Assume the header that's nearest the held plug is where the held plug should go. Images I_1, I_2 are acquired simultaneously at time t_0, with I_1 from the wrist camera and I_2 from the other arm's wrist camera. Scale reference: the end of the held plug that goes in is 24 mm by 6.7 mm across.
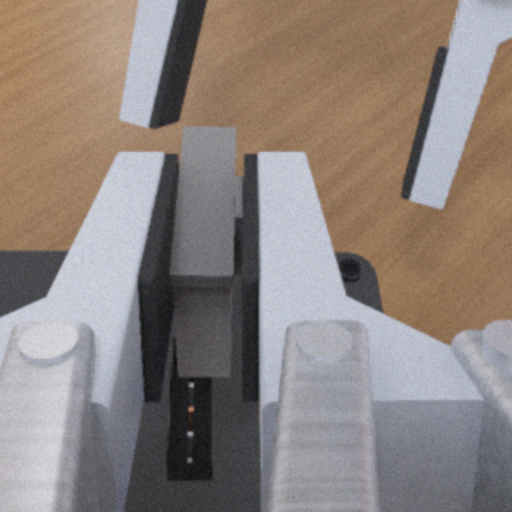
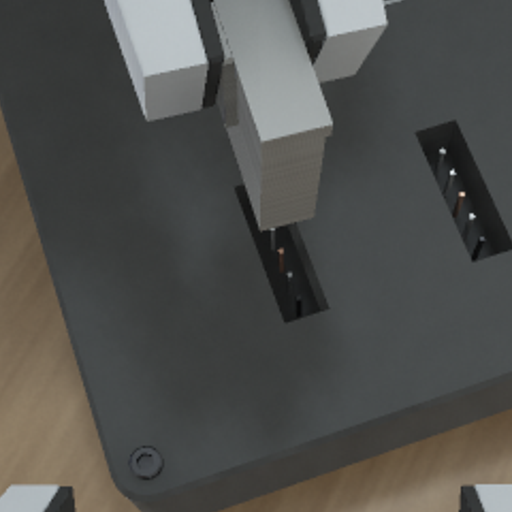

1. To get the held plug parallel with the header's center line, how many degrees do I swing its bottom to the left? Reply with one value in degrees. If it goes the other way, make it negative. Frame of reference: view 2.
-2.6

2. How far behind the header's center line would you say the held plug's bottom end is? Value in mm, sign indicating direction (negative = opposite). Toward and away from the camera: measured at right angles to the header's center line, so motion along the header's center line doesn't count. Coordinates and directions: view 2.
-0.2

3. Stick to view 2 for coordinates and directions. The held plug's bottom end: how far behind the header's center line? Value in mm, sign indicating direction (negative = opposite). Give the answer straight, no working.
-0.2

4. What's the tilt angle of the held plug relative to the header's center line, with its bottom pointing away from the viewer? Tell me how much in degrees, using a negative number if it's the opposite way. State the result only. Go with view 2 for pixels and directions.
2.4

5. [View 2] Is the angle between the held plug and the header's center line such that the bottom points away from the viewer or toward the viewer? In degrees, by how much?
2.4° away

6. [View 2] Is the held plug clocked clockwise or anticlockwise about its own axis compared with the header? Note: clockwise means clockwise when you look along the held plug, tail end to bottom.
clockwise

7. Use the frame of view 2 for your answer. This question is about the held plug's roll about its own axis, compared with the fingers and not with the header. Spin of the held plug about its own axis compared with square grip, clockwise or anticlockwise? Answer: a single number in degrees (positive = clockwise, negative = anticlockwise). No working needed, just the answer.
0.0

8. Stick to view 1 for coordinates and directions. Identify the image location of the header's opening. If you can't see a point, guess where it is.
[191, 404]

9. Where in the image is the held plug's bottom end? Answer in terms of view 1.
[208, 301]

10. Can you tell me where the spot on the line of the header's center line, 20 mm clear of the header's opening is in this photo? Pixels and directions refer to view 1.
[192, 336]

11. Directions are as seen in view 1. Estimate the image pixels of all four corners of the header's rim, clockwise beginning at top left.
[171, 337], [213, 337], [213, 480], [165, 481]

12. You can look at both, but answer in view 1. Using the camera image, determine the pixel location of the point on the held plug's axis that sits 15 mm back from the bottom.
[206, 228]

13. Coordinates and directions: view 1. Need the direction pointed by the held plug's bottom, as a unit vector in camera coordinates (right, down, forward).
[-0.03, 0.79, 0.61]

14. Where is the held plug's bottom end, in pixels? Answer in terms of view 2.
[258, 138]

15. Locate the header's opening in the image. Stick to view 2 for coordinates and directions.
[280, 246]

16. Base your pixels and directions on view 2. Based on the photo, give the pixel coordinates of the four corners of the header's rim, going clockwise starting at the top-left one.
[233, 187], [277, 173], [329, 308], [284, 323]

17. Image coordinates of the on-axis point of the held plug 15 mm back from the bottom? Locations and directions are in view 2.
[258, 62]

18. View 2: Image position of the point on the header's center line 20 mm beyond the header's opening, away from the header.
[277, 178]

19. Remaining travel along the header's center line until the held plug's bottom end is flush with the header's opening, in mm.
29.6 mm

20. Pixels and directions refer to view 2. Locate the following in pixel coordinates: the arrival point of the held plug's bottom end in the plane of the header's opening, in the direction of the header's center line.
[266, 248]

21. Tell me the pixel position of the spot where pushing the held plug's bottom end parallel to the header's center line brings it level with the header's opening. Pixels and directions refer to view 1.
[204, 406]

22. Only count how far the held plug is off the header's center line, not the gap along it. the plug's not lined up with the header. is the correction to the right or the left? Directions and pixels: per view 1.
to the left
